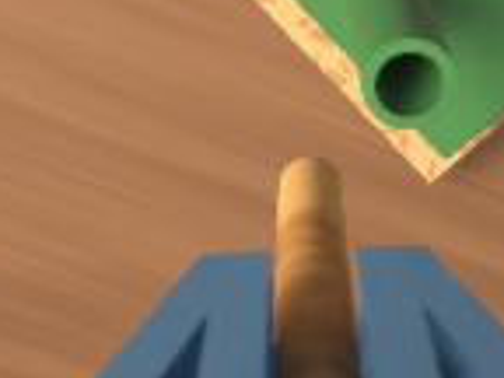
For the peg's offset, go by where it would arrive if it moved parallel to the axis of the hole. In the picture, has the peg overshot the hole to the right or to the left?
It has overshot to the left.
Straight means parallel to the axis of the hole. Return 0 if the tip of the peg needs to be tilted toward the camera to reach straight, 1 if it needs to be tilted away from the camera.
0
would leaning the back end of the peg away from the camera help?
yes
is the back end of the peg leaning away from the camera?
no
